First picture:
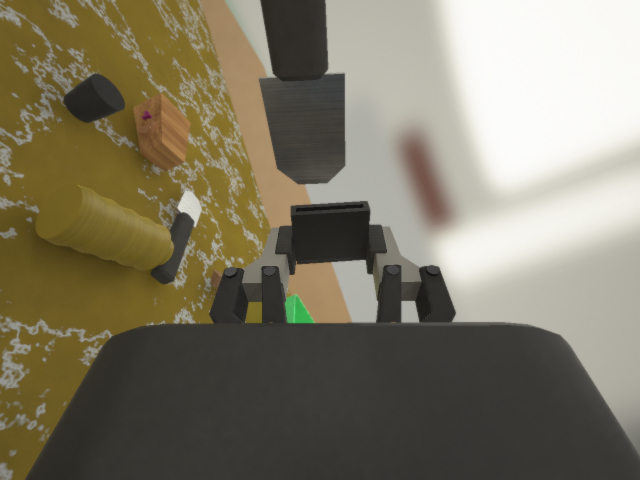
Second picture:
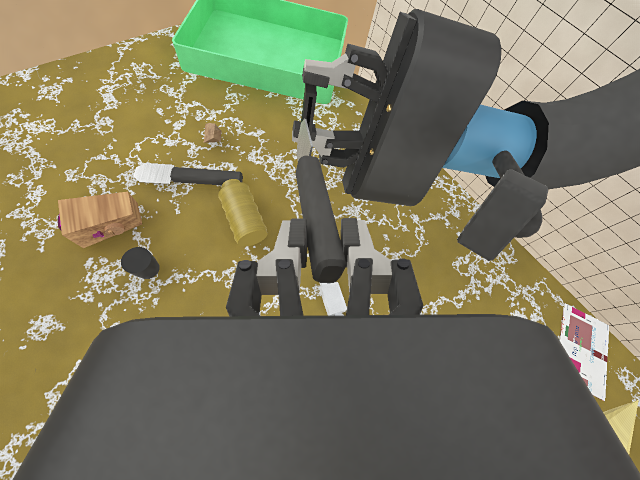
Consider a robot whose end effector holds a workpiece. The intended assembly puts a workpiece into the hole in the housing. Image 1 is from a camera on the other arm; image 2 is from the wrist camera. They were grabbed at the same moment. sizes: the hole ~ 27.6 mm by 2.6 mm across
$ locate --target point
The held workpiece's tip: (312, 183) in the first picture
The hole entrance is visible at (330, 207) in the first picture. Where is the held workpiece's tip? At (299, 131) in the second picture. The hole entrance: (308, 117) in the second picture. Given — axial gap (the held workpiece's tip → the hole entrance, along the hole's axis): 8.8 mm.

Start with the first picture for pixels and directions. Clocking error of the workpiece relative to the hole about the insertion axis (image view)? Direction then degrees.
CW 5 deg
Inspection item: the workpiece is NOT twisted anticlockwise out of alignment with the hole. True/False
True
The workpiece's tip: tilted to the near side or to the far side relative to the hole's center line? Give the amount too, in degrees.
far side, 7°
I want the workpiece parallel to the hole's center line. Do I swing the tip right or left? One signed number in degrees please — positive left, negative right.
2
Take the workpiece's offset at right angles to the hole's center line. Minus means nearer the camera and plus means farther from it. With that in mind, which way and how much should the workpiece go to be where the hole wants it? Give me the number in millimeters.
-5 mm
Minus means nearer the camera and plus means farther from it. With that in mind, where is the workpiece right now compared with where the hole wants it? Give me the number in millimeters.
+5 mm
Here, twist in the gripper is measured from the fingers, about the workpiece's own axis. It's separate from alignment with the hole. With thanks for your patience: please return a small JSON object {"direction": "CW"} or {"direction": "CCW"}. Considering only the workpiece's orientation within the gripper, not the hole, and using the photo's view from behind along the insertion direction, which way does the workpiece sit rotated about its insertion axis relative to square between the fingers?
{"direction": "CW"}
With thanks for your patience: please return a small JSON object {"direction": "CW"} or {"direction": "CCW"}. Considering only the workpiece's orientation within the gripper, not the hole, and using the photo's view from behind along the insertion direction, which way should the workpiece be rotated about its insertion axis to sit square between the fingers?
{"direction": "CCW"}
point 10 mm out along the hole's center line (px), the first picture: (329, 186)
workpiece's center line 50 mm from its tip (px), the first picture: (297, 36)
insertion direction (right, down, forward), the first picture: [0.03, 0.76, 0.65]
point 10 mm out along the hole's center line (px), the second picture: (308, 124)
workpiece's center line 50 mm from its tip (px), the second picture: (309, 176)
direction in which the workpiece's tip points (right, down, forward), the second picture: [-0.16, -0.75, 0.64]
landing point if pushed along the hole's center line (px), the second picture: (299, 125)
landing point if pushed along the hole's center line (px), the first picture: (313, 201)
